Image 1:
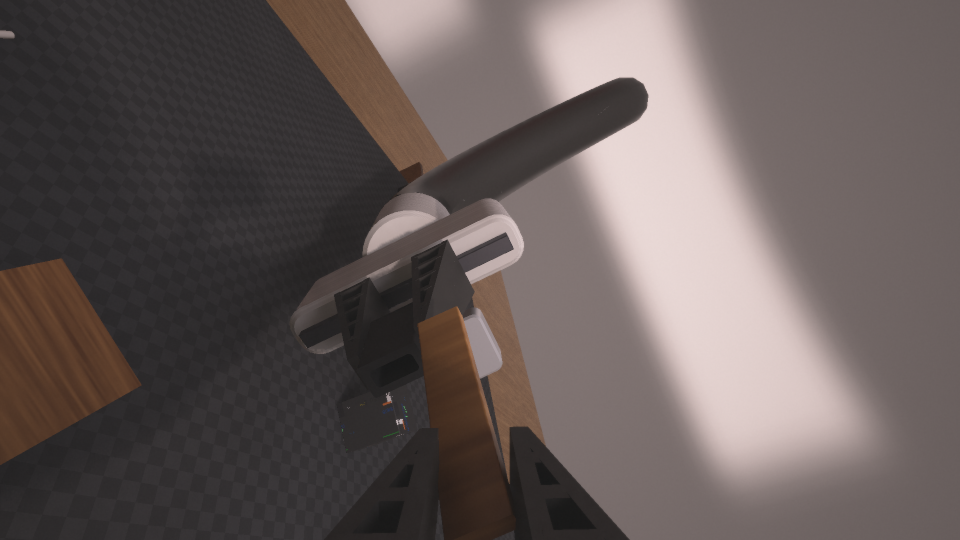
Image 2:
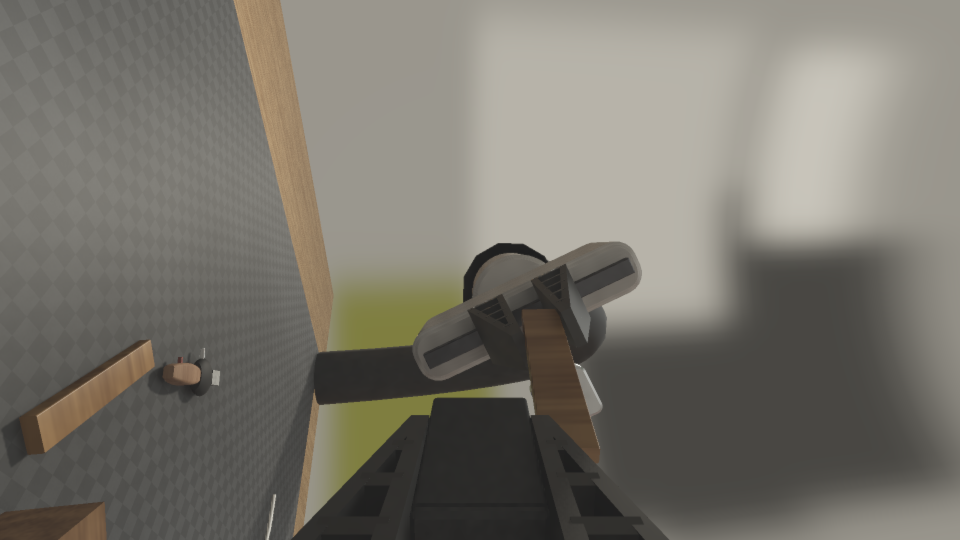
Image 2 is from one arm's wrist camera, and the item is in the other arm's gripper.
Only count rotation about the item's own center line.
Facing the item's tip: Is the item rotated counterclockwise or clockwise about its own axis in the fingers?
clockwise
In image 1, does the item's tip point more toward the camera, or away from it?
away
